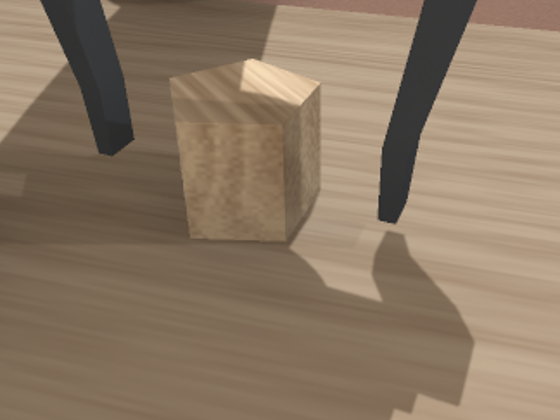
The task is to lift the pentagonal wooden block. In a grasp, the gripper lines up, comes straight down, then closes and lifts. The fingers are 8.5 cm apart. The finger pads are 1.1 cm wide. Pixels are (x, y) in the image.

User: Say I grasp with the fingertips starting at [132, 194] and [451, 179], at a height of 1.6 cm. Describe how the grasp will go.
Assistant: It's held firmly, and lifts cleanly.
